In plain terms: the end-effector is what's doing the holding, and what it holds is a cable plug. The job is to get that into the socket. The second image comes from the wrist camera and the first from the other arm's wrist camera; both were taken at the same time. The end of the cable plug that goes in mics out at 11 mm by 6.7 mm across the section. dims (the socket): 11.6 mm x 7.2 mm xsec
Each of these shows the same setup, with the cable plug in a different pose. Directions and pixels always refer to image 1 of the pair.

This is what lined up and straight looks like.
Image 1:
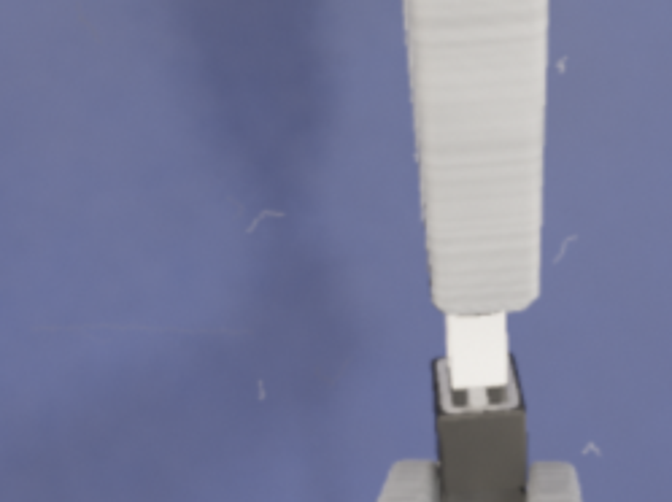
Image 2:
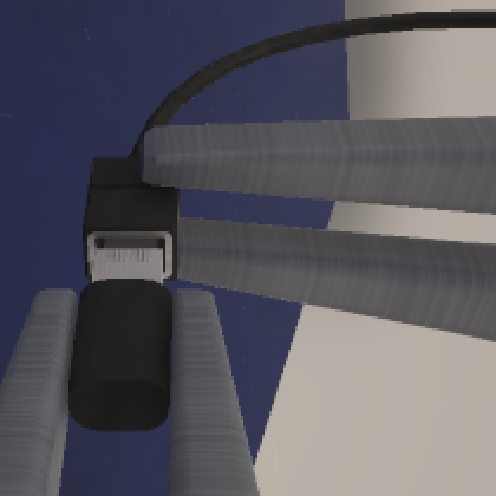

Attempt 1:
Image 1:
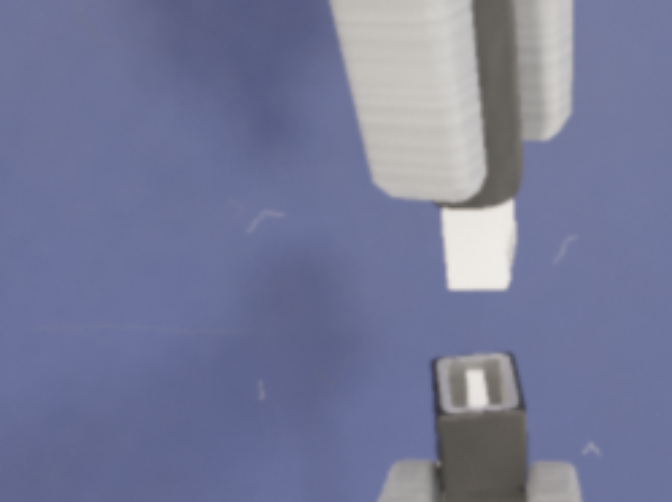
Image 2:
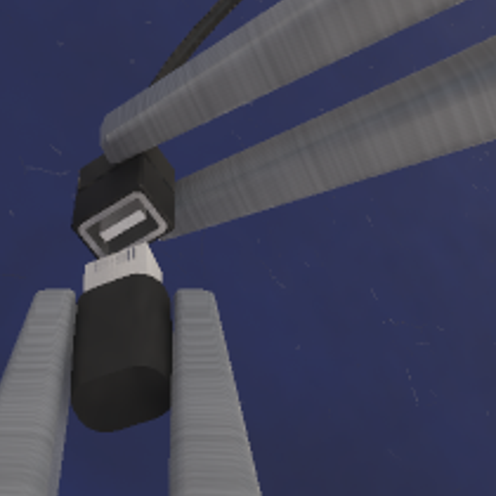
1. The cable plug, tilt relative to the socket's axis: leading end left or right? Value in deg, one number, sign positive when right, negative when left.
2
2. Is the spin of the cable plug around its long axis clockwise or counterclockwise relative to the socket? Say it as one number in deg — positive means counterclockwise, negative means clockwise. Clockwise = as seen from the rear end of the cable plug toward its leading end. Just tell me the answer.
-11
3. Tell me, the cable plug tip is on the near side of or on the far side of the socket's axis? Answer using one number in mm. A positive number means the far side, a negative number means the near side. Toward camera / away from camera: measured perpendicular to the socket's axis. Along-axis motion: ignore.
-2
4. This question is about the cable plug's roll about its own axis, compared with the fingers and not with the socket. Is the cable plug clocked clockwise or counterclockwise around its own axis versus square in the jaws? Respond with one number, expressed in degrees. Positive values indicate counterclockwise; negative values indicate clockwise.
22
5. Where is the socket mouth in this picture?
[476, 382]
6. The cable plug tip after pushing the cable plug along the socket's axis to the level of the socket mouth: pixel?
[487, 389]
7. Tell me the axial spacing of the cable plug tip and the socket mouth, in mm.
17

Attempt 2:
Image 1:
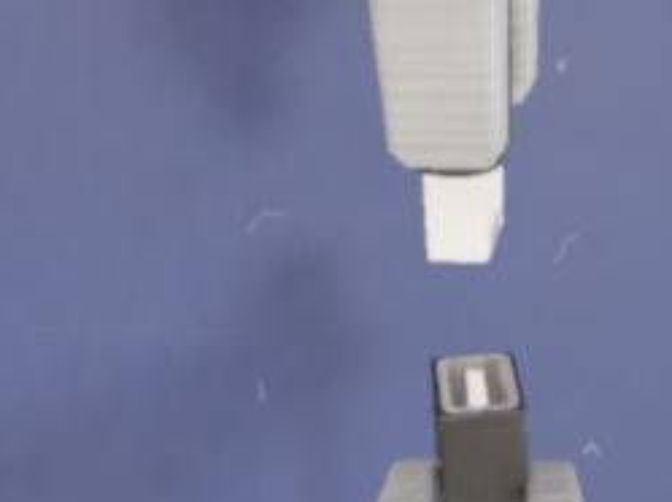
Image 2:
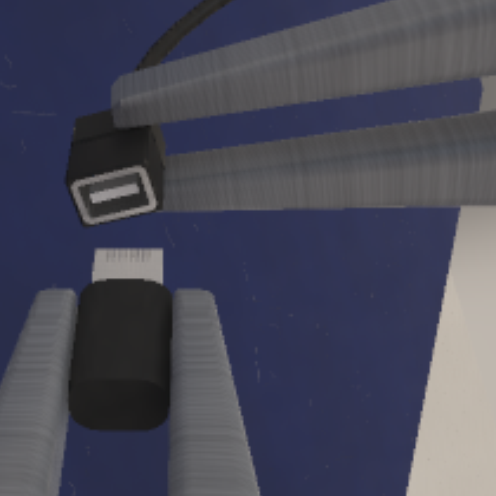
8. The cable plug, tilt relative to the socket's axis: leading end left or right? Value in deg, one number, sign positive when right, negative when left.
0
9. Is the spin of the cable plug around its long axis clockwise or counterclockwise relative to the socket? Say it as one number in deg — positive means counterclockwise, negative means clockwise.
-15
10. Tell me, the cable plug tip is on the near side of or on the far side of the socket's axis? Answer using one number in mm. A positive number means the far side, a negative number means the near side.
-4
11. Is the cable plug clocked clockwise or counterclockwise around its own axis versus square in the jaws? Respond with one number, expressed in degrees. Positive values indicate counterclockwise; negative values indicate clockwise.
0
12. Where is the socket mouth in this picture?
[476, 382]
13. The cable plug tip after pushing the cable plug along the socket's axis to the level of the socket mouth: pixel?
[473, 398]
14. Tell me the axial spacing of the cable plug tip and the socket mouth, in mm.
21

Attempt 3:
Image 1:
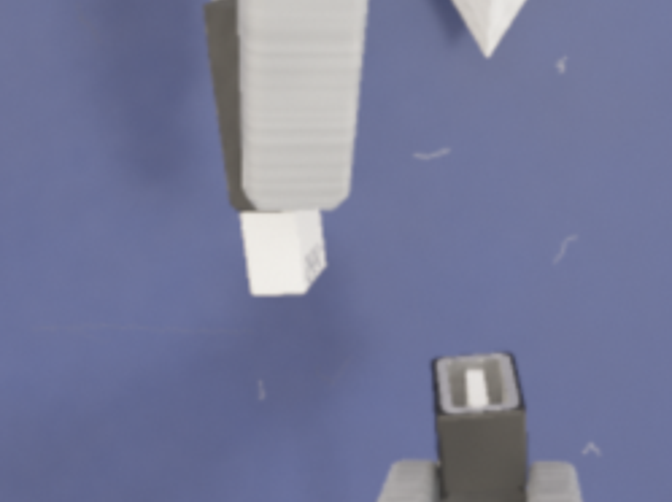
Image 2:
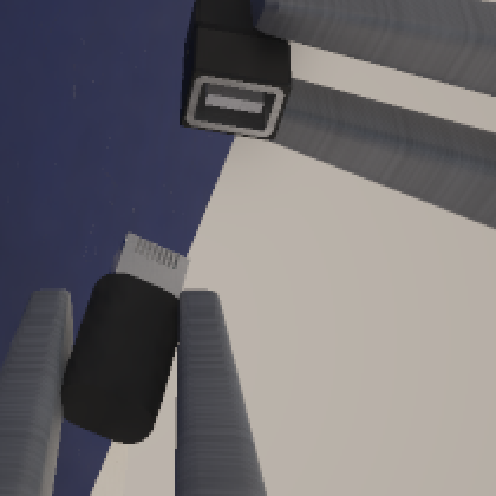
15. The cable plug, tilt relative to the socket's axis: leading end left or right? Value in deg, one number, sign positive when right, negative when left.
0
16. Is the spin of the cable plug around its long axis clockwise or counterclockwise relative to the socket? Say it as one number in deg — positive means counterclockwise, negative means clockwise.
-12
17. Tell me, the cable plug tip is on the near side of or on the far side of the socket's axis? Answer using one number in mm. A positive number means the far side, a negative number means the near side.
9
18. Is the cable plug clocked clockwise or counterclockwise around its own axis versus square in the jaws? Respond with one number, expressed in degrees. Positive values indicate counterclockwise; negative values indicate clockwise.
-24
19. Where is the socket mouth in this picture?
[476, 382]
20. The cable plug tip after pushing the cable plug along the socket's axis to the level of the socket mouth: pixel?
[300, 364]
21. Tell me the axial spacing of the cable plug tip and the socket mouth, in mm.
12
